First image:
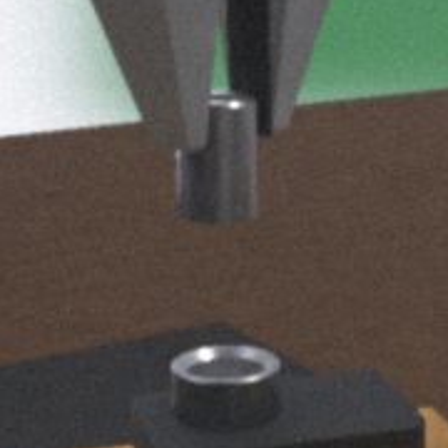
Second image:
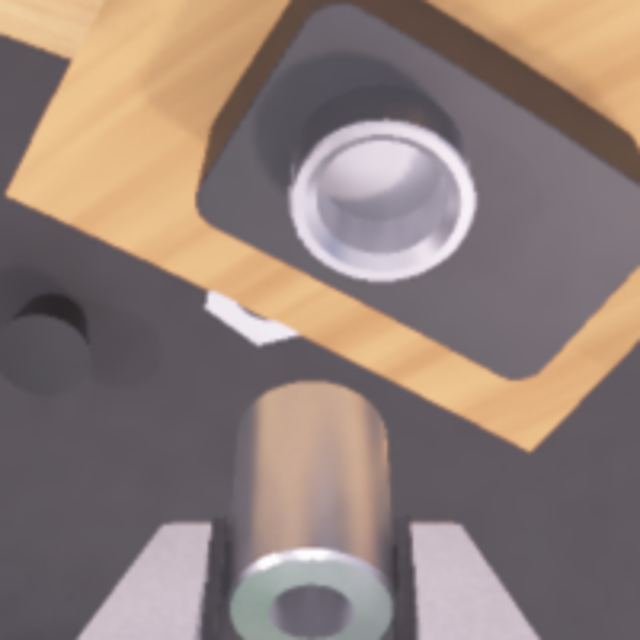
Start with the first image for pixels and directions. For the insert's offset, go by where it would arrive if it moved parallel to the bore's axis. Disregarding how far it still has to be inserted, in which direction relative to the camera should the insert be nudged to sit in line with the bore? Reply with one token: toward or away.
away
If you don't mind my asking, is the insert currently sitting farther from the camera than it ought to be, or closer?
closer
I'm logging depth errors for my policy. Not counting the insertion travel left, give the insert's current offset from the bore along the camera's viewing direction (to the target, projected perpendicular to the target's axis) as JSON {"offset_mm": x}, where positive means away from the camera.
{"offset_mm": -11}
